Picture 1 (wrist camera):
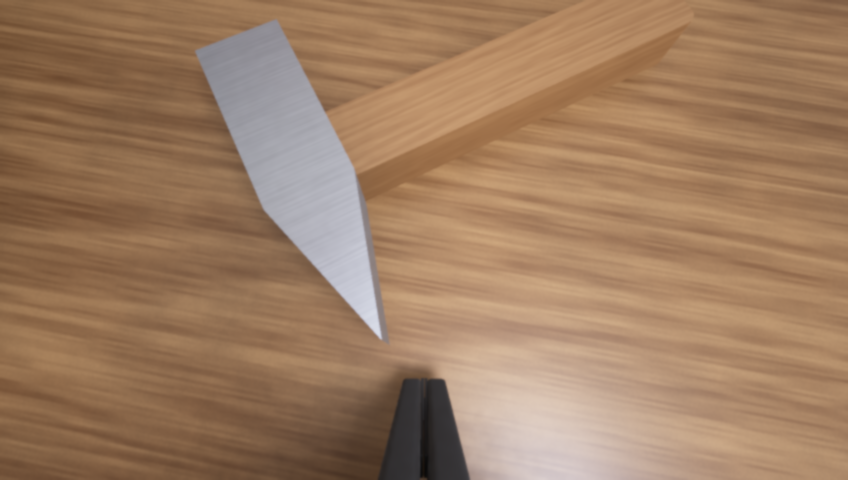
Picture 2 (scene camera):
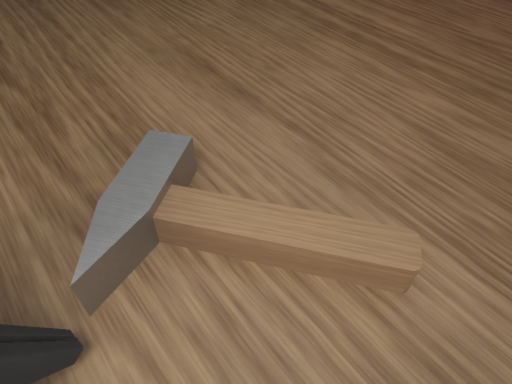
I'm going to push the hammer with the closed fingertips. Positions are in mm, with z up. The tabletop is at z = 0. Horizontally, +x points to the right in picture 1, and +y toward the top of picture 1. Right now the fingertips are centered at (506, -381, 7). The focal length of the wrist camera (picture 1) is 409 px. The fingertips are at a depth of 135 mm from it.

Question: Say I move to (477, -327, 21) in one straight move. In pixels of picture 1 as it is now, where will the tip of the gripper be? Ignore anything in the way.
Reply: (339, 220)

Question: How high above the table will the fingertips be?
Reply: 21 mm

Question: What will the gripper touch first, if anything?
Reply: The hammer
